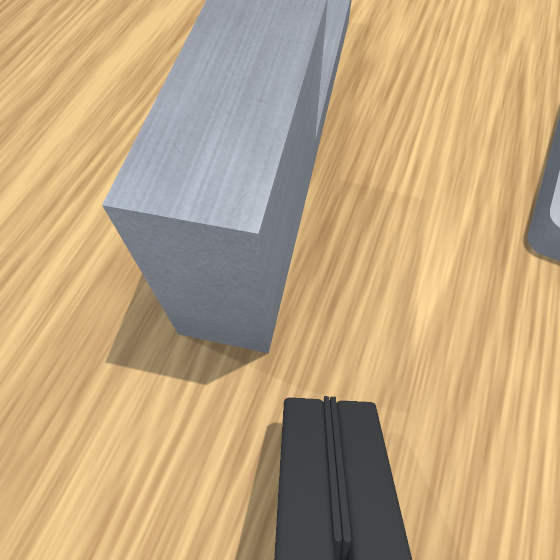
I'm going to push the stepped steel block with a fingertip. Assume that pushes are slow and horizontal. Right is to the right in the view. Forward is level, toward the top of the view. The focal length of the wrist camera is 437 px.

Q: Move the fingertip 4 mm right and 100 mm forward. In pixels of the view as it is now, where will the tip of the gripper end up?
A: [323, 137]

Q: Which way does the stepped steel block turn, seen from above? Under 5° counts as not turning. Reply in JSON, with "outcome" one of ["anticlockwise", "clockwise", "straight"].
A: {"outcome": "straight"}

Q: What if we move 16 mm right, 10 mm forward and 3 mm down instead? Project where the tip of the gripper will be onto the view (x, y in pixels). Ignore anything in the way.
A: [383, 396]

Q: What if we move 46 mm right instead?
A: [513, 432]
